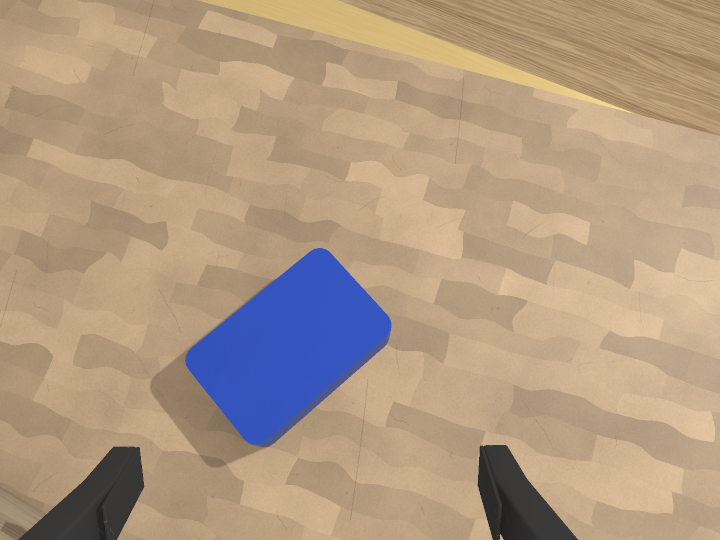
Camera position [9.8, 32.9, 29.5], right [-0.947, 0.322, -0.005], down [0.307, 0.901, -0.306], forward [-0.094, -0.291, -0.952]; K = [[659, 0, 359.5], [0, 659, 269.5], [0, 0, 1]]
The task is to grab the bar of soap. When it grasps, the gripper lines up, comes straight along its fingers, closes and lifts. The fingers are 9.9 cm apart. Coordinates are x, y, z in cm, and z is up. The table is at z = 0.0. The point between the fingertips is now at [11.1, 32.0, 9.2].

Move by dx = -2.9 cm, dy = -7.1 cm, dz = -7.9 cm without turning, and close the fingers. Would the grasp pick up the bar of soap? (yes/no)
no

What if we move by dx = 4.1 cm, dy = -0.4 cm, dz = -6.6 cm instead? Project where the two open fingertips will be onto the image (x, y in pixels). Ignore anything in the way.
[89, 497] and [346, 496]

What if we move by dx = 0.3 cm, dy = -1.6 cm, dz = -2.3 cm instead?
[144, 424] and [441, 422]

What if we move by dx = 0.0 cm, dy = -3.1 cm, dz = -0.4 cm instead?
[123, 369] and [438, 368]

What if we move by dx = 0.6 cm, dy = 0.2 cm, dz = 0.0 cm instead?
[124, 481] and [463, 479]

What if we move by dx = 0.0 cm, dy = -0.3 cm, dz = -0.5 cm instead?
[145, 456] and [471, 455]

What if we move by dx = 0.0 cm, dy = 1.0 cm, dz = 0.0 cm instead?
[149, 500] and [491, 499]
